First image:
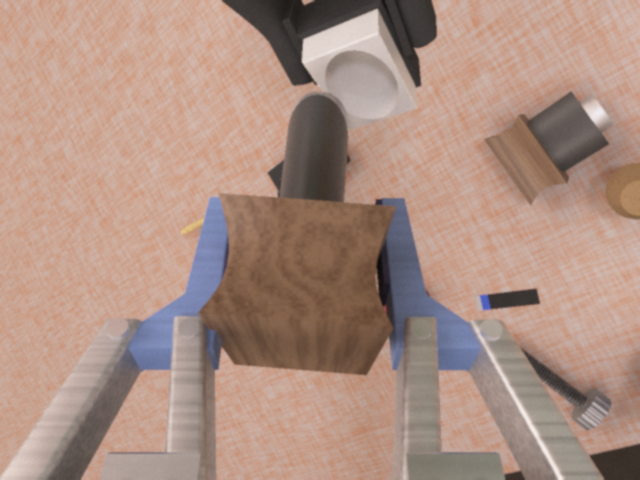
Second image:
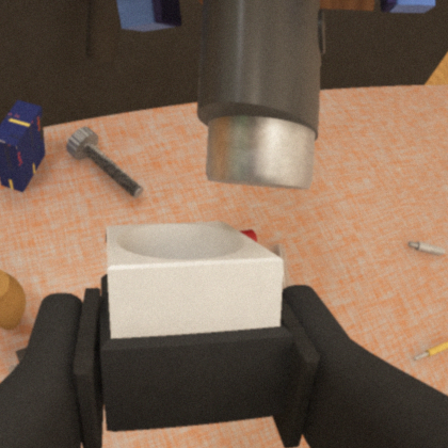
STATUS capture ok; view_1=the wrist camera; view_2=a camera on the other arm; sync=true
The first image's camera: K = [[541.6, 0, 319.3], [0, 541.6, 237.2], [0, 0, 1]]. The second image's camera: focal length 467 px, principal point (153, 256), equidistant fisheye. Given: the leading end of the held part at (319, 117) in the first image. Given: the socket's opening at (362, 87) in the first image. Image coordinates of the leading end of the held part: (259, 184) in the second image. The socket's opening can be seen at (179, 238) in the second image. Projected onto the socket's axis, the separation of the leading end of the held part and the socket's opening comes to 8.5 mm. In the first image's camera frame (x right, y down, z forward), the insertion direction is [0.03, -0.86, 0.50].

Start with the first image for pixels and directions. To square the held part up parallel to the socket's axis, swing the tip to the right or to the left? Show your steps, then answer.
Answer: Tip at (319, 117)
50 mm back along its center line: (304, 279)
If it were straight, that would be at (313, 271)
The difference has a component of 9.8 px to the left
At about 4.01 px/mm, that's 9.8 / 4.01 = 2.4 mm
Its tail end leans asin(2.4 / 50) = 3° that way, so its tip points to the right
So: Left
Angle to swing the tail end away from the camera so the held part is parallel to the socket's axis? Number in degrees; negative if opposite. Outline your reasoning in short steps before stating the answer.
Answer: If it were straight, the held part would be seen about 47° from end-on
It's seen about 54° from end-on
Its tail end leans 54 - 47 = 7° further from the camera, so its tip points nearer to the camera
So: -7
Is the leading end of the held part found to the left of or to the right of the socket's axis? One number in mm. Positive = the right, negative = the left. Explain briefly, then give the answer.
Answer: Tip at (319, 117), socket at (362, 87)
Gap along the axis ≈ 8.5 mm
Pushed straight in, it lands at (320, 96)
Its miss has a component of 41.3 px to the left
Scale that way ≈ 3.39 px/mm
Offset = 41.3 / 3.39 = 12.2 mm
So: -12.2
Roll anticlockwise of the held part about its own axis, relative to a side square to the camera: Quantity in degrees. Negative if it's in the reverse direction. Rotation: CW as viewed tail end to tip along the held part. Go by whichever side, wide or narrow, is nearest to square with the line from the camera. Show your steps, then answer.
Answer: Across its tip, its midline runs from (293, 115) to (346, 119)
Square to the camera, that would run from (293, 114) to (346, 120)
So it's rolled about 2° anticlockwise
So: 2
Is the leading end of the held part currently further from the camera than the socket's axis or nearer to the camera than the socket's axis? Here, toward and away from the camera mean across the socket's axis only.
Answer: Further
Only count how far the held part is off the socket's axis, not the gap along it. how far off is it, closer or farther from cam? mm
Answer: farther, 3.7 mm
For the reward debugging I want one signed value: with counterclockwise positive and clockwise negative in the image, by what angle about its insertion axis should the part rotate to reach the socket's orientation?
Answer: 29°
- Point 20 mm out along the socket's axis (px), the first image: (362, 140)
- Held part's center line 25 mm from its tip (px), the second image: (266, 32)
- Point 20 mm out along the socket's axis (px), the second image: (176, 111)
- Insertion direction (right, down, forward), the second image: [0.02, 0.97, 0.23]
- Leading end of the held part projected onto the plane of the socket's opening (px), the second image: (258, 237)
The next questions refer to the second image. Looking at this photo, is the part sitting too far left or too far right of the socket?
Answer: It's sitting too far right.
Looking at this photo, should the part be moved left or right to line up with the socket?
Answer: It should be moved left.
